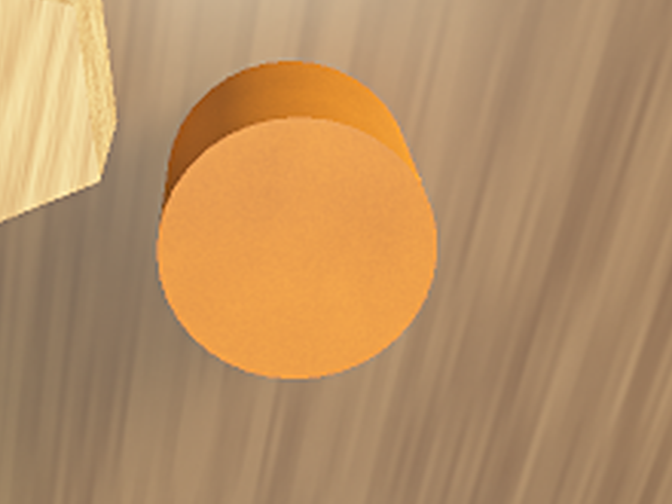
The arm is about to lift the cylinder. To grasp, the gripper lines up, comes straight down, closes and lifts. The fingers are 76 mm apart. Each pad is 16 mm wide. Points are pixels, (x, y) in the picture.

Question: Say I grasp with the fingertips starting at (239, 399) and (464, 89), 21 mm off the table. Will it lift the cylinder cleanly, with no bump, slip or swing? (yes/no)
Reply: yes
